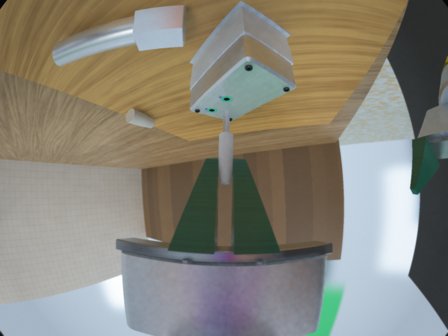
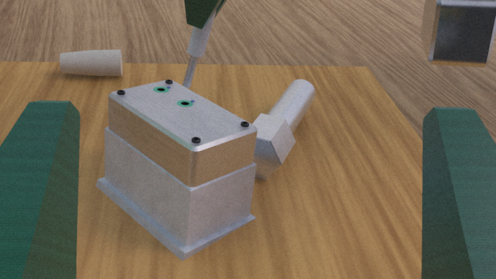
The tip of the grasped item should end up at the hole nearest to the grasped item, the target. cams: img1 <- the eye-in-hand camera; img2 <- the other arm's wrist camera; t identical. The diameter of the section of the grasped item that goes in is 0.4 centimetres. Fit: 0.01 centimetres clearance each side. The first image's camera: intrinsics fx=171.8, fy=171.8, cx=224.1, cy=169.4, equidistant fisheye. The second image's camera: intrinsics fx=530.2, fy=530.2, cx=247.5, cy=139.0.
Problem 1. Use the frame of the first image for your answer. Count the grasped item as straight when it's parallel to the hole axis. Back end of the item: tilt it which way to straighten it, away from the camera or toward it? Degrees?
Away from the camera, 11°

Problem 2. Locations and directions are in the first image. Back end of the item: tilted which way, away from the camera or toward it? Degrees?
Toward the camera, 11°

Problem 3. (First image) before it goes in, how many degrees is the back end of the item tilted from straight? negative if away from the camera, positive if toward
+11°
